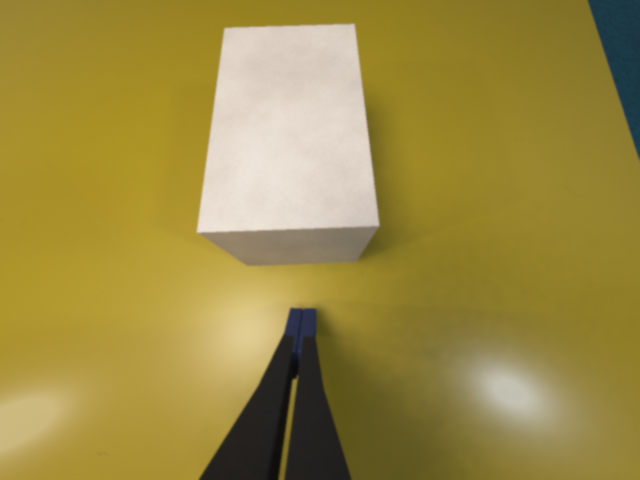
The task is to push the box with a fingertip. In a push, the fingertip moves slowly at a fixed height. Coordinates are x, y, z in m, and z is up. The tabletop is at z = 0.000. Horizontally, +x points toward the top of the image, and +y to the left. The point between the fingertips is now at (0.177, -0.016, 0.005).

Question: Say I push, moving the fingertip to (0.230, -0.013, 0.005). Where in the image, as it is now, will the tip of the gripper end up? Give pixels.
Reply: (299, 230)

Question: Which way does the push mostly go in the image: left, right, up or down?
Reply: up

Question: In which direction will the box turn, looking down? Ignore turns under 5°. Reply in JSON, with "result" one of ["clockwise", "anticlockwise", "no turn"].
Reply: {"result": "no turn"}

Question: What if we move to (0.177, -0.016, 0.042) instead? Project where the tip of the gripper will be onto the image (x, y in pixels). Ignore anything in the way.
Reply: (296, 321)

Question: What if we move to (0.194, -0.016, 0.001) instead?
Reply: (304, 290)
